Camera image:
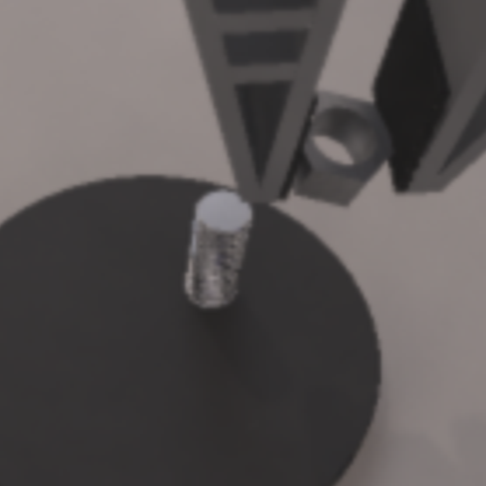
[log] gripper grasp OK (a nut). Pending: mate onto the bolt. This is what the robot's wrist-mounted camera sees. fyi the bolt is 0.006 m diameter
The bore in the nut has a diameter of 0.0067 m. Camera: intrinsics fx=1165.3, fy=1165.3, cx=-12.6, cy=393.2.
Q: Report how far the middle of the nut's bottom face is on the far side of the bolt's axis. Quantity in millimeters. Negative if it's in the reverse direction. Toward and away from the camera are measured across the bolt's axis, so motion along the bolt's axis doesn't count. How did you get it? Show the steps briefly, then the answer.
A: Bottom at [322, 163], bolt at [224, 210]
Gap along the axis ≈ 6.7 mm
Pushed straight on, it lands at [311, 206]
Its miss has a component of 20.1 px to the far side
Scale that way ≈ 7.19 px/mm
Offset = 20.1 / 7.19 = 2.8 mm
So: +2.8

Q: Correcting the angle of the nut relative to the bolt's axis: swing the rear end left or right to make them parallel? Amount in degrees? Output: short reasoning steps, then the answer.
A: Bottom at [322, 163]
10 mm back along its center line: [366, 106]
If it were straight, that would be at [342, 91]
The difference has a component of 26.3 px right
At about 10.86 px/mm, that's 26.3 / 10.86 = 2.4 mm
Its rear end leans asin(2.4 / 10) = 14° that way, so its bottom points left
So: left, 14°

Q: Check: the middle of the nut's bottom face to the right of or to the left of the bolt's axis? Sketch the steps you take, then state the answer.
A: Bottom at [322, 163], bolt at [224, 210]
Gap along the axis ≈ 6.7 mm
Pushed straight on, it lands at [311, 206]
Its miss has a component of 83.8 px right
Scale that way ≈ 9.47 px/mm
Offset = 83.8 / 9.47 = 8.8 mm
So: right

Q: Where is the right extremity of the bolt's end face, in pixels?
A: [251, 215]

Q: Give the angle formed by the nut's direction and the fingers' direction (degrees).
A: 12°

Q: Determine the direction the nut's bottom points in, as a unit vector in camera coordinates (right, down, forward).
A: [-0.15, 0.36, 0.92]

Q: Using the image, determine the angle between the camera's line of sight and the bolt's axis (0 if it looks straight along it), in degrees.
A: 40°

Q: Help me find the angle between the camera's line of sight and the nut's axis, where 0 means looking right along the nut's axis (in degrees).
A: 40°

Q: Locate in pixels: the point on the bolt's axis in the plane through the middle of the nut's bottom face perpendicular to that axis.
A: [231, 168]
